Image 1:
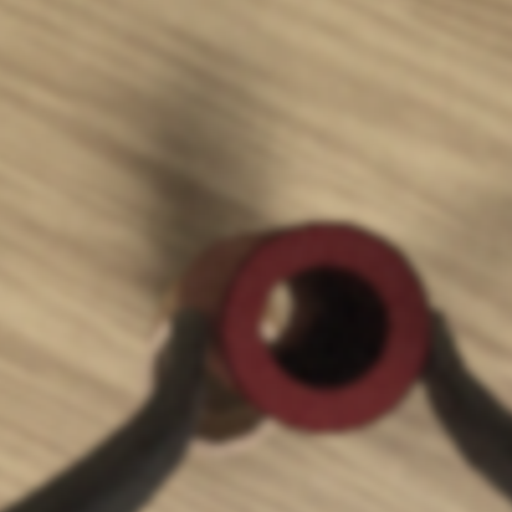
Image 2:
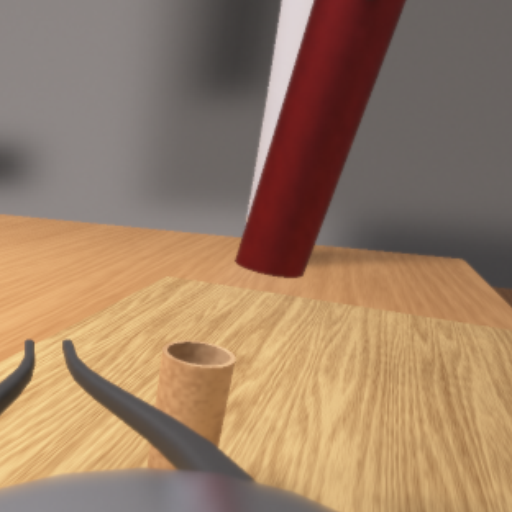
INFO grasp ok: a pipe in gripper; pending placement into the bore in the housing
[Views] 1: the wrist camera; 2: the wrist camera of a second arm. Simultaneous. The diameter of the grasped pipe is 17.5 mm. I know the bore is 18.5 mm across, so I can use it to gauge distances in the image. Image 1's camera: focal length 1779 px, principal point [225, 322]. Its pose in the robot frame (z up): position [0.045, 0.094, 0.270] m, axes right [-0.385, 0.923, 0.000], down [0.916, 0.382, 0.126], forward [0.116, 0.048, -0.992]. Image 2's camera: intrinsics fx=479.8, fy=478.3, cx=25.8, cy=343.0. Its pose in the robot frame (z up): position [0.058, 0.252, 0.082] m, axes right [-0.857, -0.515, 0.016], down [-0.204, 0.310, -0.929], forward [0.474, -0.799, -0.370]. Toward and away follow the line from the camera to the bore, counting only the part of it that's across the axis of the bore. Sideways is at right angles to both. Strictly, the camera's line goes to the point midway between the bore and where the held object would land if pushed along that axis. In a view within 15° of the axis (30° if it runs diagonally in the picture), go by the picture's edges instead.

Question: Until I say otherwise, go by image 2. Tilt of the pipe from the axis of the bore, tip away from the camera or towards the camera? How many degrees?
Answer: Away, 3 degrees
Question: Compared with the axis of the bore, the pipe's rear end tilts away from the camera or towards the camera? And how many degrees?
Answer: Towards, 3 degrees
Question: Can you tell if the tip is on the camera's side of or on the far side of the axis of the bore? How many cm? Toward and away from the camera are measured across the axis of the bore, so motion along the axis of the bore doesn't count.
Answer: 0.00 cm
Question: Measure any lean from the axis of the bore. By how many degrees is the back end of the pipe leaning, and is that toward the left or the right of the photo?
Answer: 6°, toward the right.
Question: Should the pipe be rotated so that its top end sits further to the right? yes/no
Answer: no
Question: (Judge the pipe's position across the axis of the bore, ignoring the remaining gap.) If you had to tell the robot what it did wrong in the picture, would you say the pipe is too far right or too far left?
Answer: I'd say it's too far right.
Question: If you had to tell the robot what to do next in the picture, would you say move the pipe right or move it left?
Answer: I'd say move it left.
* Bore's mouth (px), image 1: [216, 379]
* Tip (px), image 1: [246, 305]
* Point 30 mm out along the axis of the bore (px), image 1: [214, 418]
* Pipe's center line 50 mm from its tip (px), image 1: [292, 318]
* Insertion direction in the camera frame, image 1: [0.00, -0.13, 0.99]
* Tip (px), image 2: [268, 267]
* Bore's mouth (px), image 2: [198, 353]
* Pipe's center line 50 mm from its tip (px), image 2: [339, 57]
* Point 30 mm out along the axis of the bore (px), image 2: [214, 256]
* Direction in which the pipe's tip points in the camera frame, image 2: [-0.10, 0.89, 0.45]
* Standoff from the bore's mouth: 2.84 cm
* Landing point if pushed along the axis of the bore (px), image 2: [248, 361]
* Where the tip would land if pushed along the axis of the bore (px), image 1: [244, 281]
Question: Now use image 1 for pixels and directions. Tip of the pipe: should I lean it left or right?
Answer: Right.
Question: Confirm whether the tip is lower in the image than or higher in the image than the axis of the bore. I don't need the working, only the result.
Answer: Higher
